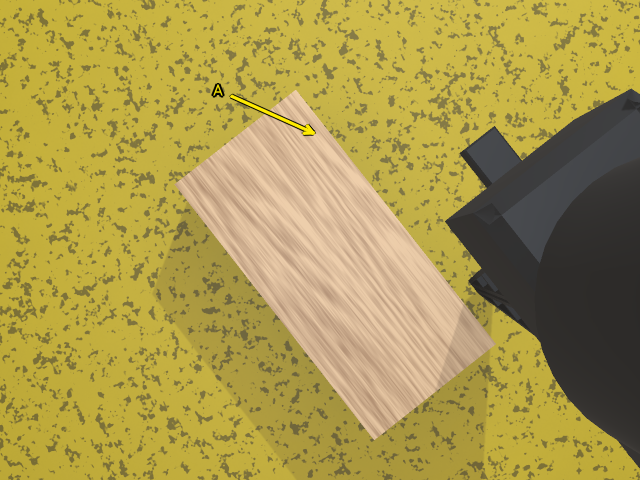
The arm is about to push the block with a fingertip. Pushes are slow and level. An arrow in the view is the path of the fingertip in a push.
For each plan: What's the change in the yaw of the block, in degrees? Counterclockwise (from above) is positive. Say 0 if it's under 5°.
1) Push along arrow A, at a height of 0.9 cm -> -11
